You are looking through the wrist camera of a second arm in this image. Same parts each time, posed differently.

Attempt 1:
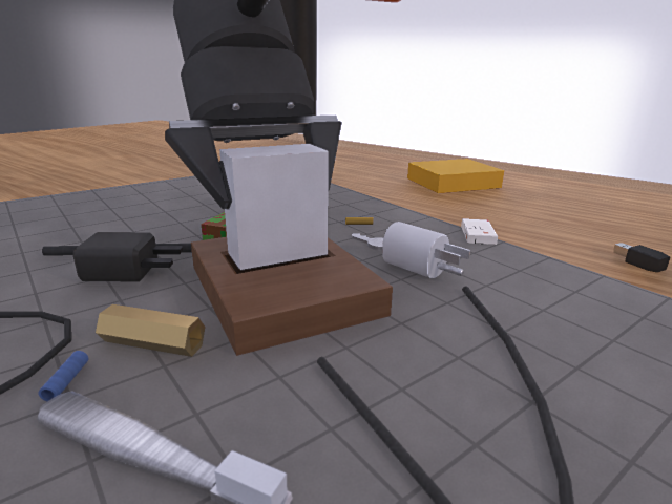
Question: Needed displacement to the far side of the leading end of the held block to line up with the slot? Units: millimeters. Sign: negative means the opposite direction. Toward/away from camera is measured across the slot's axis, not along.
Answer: 0.0

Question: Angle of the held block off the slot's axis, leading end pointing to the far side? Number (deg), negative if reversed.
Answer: 0

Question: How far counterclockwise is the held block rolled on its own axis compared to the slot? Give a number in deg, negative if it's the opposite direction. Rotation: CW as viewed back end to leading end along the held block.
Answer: 0

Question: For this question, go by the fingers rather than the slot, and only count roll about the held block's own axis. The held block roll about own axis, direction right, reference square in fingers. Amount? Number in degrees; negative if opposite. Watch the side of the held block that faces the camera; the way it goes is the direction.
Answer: 0

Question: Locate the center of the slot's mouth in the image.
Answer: (277, 253)

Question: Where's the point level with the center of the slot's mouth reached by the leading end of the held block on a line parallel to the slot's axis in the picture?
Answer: (277, 253)

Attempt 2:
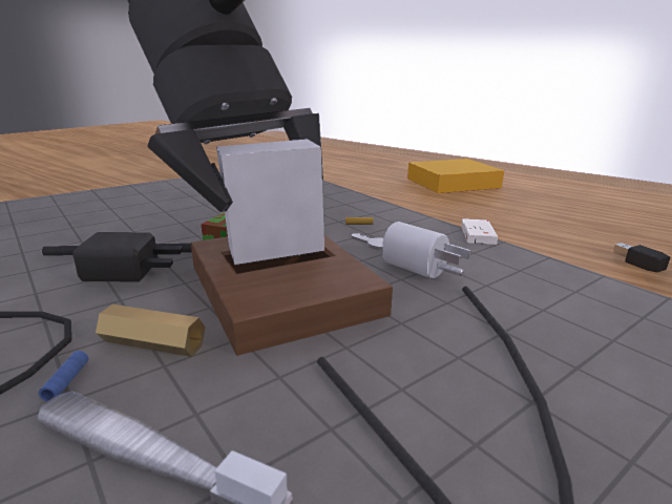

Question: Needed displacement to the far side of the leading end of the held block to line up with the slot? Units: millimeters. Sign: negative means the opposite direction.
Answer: -4.5

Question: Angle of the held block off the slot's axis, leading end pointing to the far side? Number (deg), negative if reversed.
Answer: 1

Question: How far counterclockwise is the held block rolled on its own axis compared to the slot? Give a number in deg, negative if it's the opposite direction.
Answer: -7

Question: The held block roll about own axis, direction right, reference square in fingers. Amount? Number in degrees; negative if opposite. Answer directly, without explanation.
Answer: -23

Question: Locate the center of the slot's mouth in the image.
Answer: (277, 253)

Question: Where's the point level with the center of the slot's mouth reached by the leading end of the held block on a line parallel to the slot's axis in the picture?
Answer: (276, 251)
